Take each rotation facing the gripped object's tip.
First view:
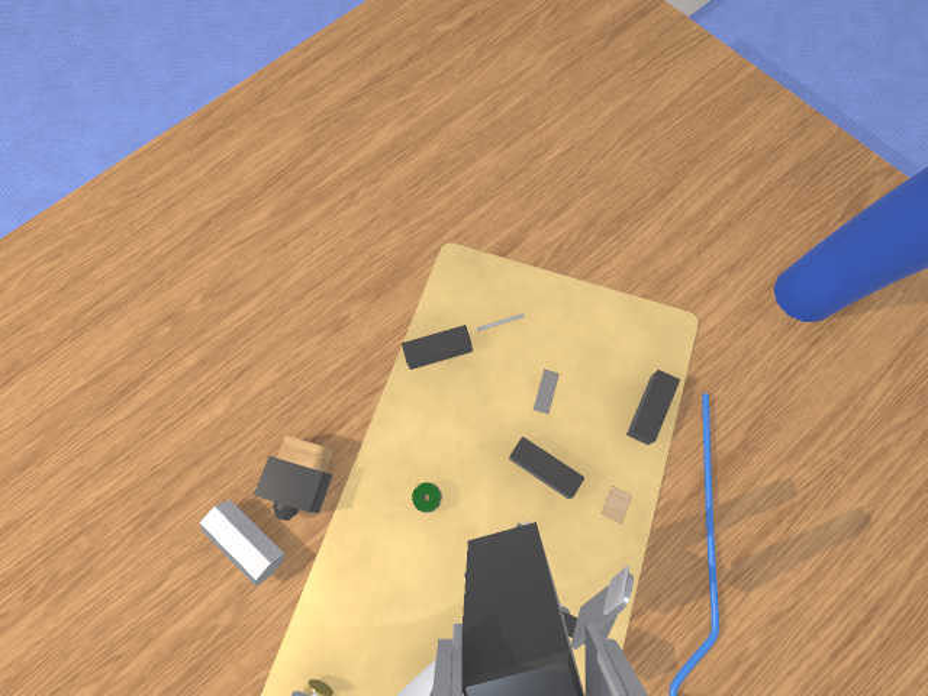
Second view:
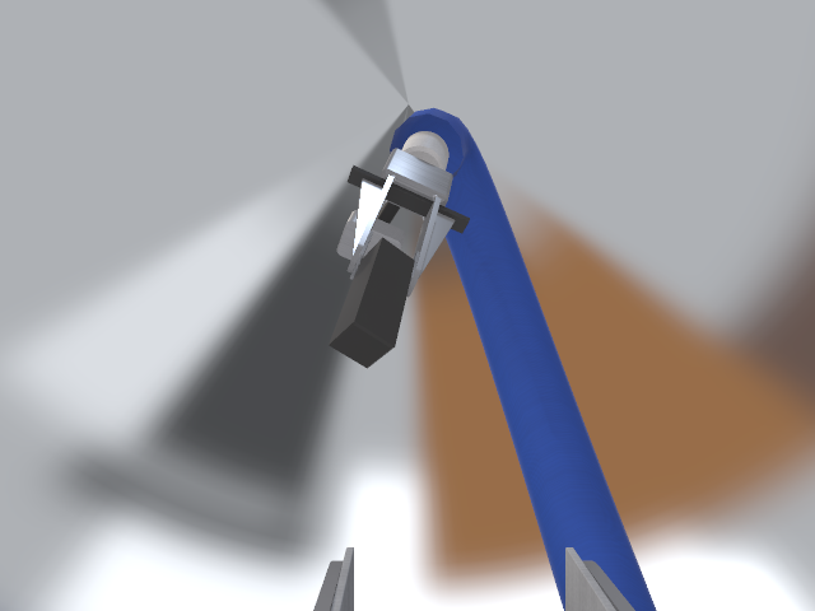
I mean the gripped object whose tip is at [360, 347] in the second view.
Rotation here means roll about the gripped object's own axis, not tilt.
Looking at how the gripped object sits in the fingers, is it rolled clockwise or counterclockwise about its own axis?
Clockwise
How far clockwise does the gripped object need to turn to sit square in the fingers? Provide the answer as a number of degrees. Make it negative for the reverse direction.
-16
